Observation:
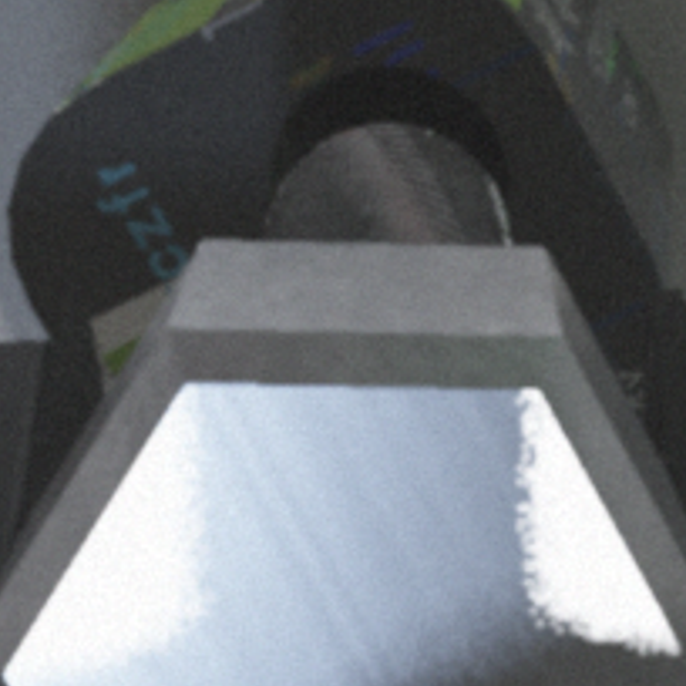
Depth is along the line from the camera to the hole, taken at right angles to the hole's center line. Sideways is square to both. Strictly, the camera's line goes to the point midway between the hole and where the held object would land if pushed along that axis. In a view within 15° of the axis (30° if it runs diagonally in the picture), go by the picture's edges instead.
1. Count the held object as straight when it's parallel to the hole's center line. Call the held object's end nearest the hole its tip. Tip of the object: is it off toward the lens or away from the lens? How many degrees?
Away from the lens, 7°
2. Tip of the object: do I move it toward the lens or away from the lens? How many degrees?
Toward the lens, 7°
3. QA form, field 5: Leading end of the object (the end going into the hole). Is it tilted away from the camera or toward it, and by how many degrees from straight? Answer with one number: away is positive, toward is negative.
7°
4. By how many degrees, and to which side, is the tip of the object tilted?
4° to the left
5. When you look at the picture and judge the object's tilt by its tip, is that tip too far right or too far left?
The tip is too far left.
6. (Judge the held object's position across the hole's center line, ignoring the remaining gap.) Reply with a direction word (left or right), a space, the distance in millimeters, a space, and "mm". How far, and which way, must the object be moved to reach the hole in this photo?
left 1.3 mm
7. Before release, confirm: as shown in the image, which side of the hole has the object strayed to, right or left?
Right
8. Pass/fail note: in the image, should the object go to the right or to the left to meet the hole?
To the left
